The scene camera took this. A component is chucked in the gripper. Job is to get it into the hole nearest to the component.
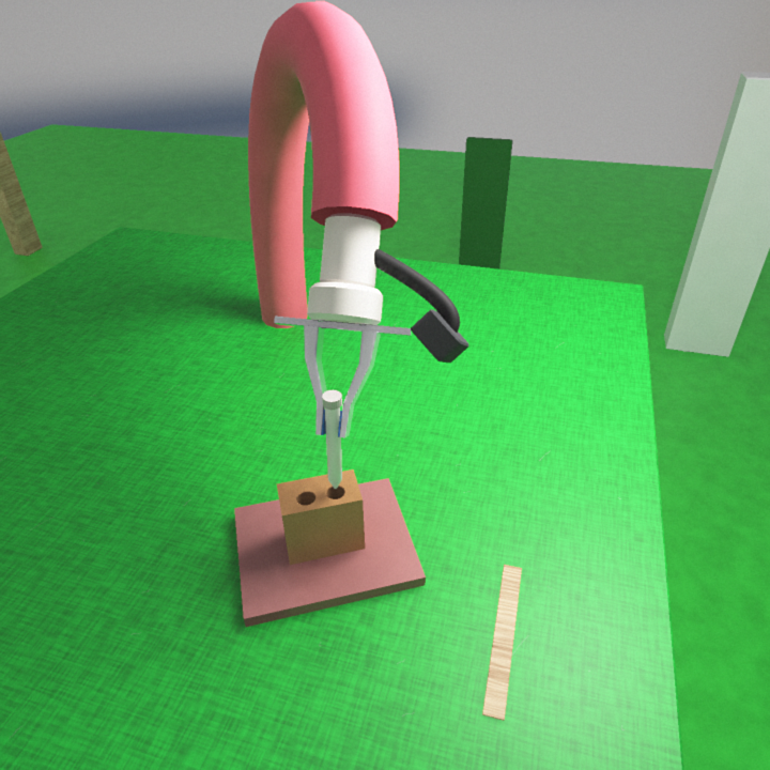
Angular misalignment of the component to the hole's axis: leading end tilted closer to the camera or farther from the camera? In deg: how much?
1° farther
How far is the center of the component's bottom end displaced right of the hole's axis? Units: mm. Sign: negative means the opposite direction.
+0.3
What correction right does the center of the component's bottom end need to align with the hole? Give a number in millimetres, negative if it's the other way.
-0.3
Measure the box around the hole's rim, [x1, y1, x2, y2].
[326, 485, 344, 498]
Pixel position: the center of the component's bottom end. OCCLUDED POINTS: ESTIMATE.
(335, 487)
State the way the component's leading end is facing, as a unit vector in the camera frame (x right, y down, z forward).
[-0.02, 0.81, 0.59]
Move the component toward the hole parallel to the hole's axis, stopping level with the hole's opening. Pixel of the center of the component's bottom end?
(335, 490)
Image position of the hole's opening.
(335, 492)
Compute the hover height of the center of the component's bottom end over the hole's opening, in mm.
4.2
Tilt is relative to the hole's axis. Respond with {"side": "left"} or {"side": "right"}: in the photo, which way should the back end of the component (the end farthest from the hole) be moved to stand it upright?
{"side": "left"}
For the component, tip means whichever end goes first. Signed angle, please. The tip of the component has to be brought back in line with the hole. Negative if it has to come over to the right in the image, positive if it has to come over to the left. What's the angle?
-2°
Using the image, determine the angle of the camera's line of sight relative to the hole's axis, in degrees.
44
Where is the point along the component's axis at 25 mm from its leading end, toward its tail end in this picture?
(334, 466)
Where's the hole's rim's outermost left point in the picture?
(326, 493)
